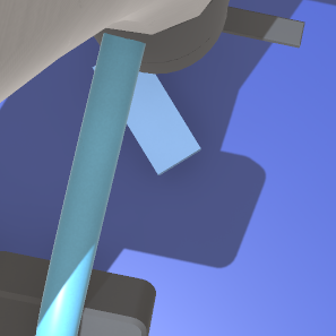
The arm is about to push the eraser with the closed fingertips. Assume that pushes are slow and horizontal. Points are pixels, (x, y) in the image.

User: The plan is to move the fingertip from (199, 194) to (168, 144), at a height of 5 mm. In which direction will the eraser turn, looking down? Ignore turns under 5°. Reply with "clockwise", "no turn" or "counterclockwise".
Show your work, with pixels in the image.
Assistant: In the image, it goes mostly up.
The center of mass is at (147, 109).
The push's line passes through the center of mass.
Pushing up, through the center of mass, slides it with almost no turn.
Answer: no turn
